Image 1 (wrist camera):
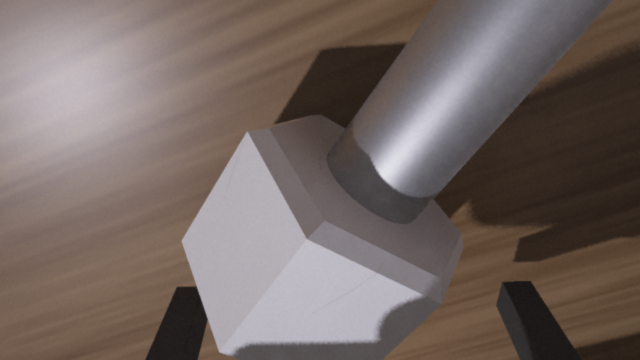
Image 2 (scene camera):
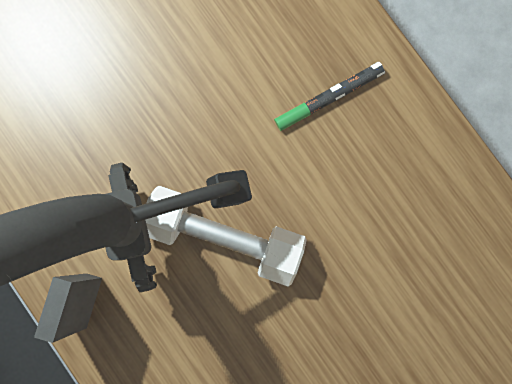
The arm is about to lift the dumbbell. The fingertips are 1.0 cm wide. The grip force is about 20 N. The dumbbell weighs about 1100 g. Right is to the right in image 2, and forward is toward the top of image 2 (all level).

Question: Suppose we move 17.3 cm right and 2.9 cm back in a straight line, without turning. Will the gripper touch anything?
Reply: Yes.
